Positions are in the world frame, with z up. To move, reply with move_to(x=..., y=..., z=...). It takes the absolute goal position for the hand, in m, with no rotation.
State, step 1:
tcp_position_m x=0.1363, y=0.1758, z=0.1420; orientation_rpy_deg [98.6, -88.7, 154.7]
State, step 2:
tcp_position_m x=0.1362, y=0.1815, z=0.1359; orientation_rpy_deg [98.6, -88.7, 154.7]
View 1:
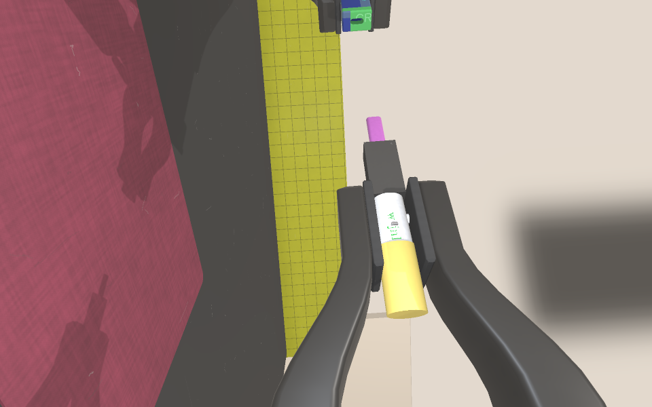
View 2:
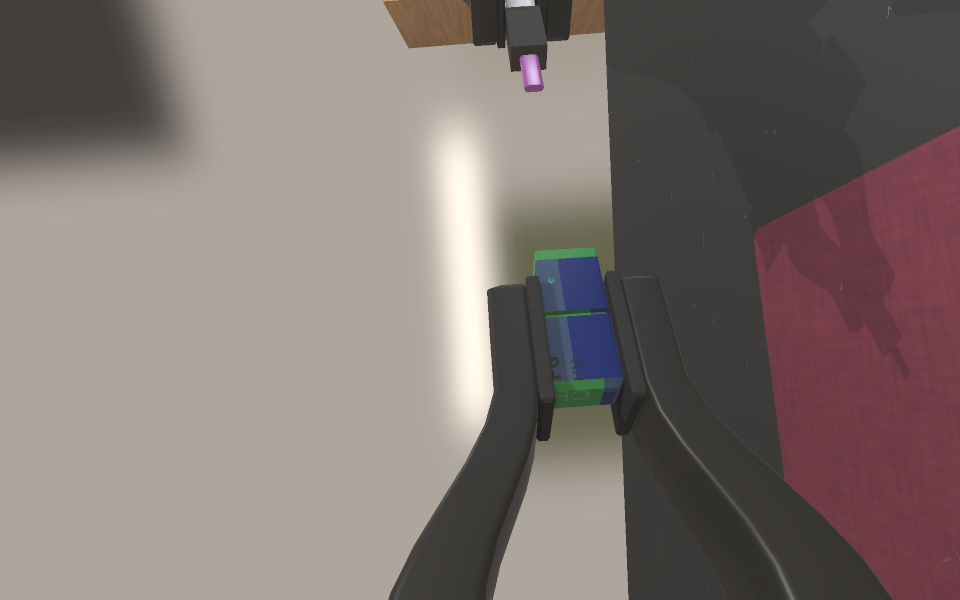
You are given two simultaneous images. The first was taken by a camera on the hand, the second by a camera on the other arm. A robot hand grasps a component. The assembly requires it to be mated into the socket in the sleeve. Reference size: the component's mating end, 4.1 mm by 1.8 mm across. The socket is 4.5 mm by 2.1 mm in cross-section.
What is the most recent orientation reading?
[98.6, -88.7, 154.7]
